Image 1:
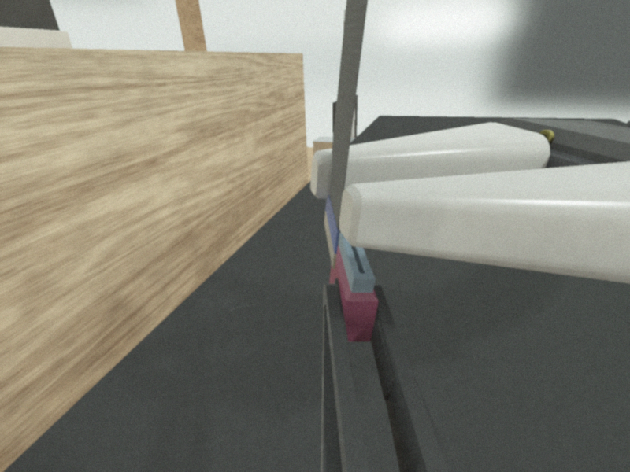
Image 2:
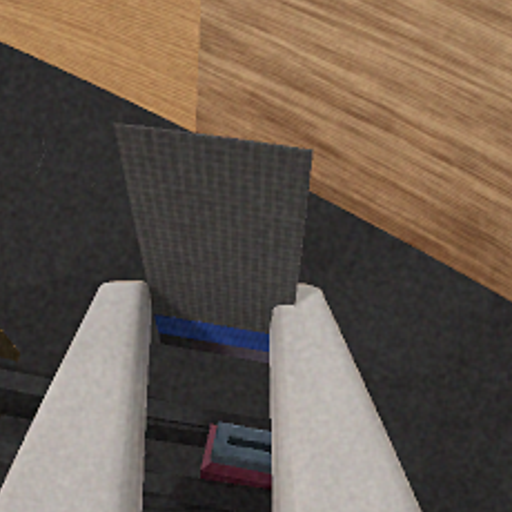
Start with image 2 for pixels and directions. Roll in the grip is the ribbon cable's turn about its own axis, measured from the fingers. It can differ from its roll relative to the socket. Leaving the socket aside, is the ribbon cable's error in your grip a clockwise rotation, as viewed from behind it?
Yes
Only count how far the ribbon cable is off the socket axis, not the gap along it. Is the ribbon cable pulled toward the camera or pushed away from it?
pushed
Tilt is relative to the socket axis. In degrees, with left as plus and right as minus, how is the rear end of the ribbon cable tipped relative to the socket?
+3°
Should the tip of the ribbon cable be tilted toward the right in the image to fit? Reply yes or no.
no
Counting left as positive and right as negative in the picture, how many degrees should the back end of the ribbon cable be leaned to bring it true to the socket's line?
-3°
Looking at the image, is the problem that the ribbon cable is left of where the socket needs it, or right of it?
It's left of it.
